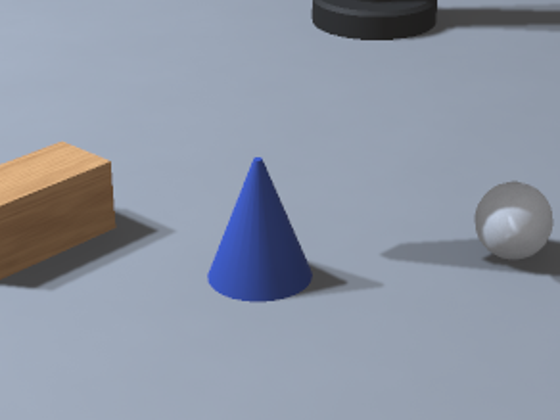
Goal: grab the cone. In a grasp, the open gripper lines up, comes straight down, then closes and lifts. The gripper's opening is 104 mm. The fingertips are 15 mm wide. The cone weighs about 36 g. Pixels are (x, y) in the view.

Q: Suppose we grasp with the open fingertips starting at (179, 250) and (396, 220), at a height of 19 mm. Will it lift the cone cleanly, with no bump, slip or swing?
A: Yes
